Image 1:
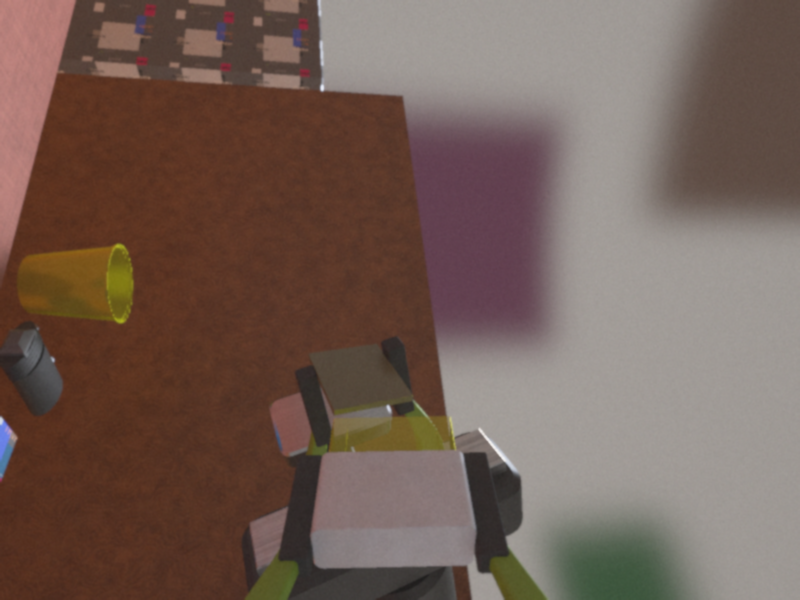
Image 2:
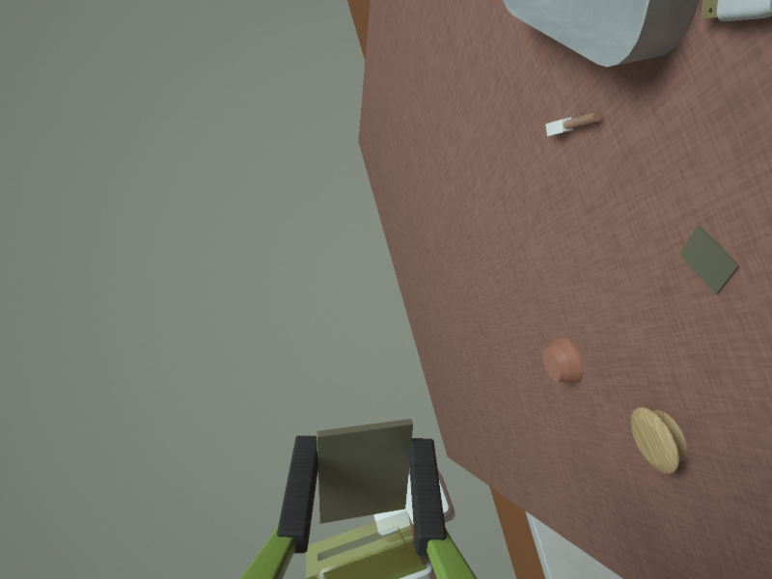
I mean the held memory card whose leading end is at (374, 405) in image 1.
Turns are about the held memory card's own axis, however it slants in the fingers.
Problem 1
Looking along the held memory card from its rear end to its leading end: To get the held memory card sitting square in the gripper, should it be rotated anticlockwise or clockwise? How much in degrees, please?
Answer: clockwise, 12°
